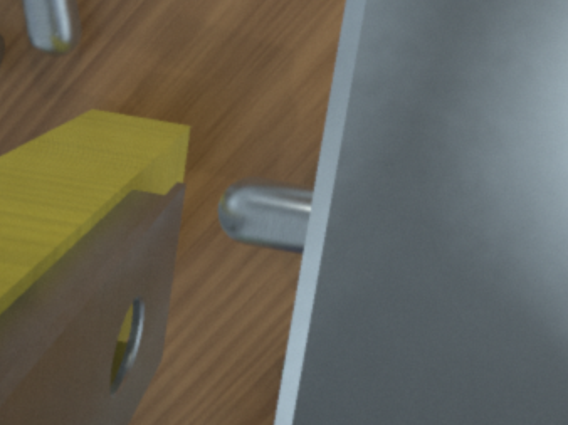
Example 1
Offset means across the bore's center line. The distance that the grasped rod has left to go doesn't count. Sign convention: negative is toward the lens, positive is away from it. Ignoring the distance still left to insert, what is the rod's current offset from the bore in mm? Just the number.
3
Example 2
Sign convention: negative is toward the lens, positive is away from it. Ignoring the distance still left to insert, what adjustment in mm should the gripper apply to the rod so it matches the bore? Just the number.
-3
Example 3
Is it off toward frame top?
Yes
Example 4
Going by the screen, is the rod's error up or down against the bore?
The error is up on the screen.
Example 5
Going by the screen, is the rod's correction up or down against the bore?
The correction is down on the screen.
